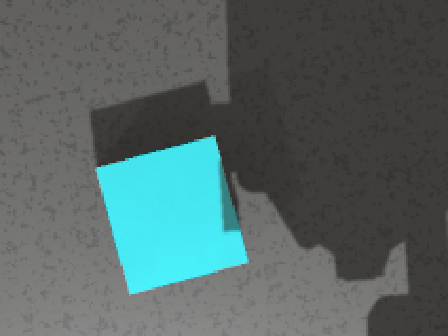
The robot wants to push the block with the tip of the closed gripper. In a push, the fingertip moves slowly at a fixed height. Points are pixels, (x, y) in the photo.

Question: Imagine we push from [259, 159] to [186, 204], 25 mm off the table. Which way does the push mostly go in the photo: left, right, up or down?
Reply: left

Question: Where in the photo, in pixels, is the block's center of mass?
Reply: [170, 213]

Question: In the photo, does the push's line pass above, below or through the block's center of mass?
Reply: Through it

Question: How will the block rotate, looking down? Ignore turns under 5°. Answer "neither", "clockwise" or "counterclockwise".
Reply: neither
